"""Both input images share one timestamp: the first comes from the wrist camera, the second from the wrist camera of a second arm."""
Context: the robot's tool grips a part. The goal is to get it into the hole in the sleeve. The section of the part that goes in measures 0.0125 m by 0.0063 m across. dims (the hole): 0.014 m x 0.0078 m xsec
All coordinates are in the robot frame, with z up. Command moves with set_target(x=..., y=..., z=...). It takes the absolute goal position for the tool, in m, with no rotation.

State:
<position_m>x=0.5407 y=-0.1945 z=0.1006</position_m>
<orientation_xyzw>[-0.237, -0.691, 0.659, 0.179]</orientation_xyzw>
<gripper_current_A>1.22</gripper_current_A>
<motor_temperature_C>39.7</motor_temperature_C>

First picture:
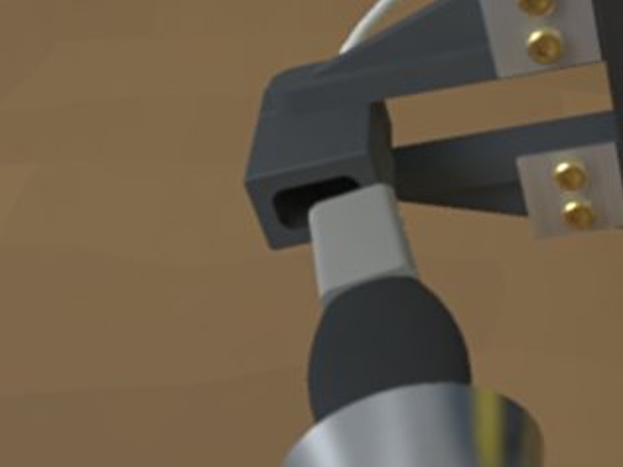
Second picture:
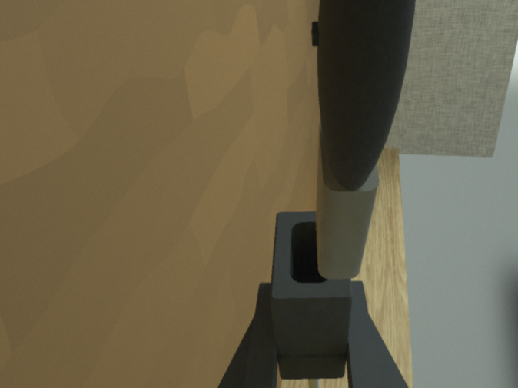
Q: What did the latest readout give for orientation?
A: [-0.237, -0.691, 0.659, 0.179]
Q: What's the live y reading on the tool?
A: -0.1945 m
